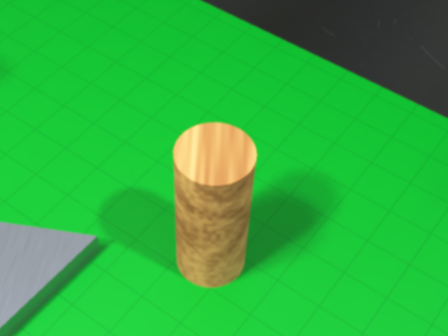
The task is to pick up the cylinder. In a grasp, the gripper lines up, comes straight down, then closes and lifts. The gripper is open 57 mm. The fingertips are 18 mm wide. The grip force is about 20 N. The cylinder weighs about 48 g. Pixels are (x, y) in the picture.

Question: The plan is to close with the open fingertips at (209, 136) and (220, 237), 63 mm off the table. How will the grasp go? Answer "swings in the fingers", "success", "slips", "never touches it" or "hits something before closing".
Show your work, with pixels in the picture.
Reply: Way in: clear.
The fingers overlap it by 20 mm from their tips.
Width at the pads: 34 mm
Once gripped, the pads press on it head-on.
Weight: about 48 g
Center of mass: (212, 210), 1 mm horizontally from the middle of where it's gripped
The pads can hold that.
Answer: success
